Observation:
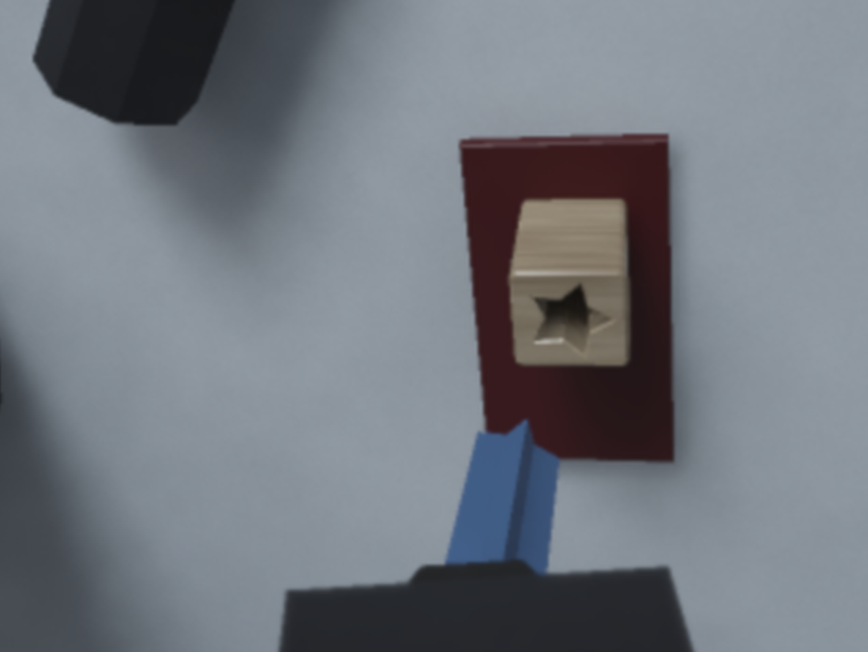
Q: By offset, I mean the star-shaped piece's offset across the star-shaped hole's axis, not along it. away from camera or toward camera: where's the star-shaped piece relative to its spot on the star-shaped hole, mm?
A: away from camera, 5 mm
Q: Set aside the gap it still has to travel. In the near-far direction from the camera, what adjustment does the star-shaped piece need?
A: Move it nearer the camera.
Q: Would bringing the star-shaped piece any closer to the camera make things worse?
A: No
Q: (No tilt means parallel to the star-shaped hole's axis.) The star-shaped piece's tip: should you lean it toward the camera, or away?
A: toward
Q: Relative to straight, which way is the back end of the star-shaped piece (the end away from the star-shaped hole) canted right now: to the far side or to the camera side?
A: Camera side
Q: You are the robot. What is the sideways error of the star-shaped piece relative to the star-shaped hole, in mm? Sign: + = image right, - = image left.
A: -5 mm
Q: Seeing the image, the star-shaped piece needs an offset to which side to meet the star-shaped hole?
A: The right
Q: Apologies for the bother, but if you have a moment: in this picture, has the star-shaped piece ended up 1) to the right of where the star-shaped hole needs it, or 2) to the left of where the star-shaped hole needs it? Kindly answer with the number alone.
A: 2
